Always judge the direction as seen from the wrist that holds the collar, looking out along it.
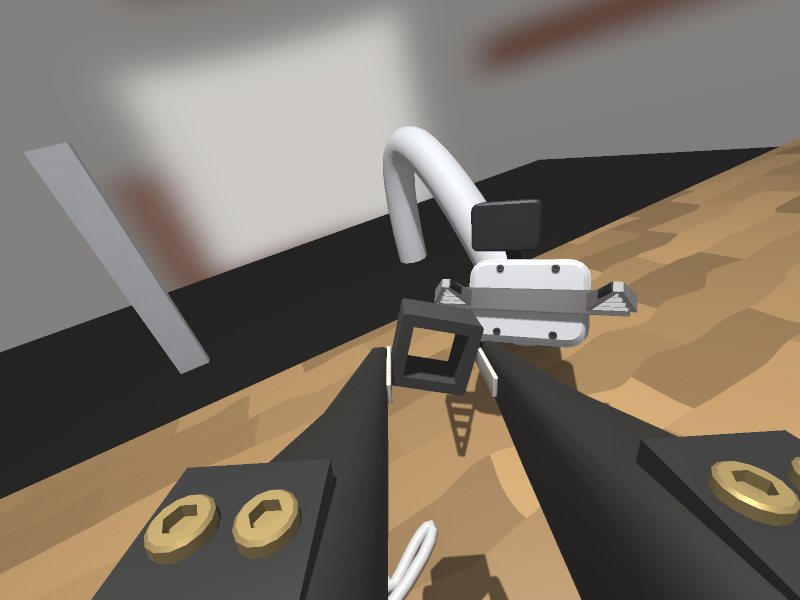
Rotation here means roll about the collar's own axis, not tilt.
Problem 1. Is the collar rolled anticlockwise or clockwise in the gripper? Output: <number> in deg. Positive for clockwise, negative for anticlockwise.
14
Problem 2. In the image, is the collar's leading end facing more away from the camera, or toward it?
Away
